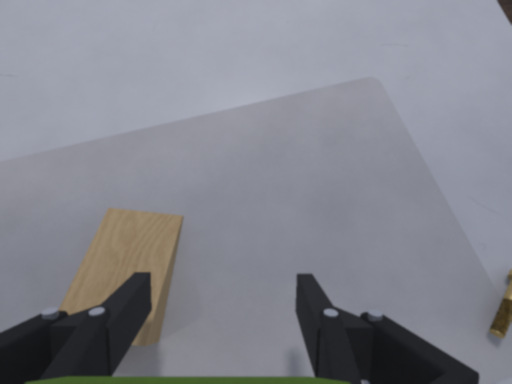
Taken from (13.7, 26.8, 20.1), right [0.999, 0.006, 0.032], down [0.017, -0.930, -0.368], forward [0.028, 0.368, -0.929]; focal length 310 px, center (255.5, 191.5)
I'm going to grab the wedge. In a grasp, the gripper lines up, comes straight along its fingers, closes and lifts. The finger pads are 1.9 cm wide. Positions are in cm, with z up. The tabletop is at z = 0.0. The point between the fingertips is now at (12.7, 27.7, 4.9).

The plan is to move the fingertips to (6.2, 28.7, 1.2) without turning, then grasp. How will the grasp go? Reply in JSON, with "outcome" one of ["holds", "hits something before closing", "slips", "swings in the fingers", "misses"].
{"outcome": "holds"}

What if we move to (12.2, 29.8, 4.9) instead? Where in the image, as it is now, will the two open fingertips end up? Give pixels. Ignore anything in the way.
(147, 247) and (284, 248)

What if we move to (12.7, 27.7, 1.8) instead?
(167, 295) and (287, 296)

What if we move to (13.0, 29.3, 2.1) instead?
(175, 265) and (293, 267)

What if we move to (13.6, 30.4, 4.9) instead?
(176, 235) and (311, 237)

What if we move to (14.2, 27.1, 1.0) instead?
(196, 308) and (312, 308)

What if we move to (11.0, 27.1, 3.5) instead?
(123, 305) and (258, 306)

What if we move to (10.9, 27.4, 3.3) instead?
(124, 299) and (257, 300)
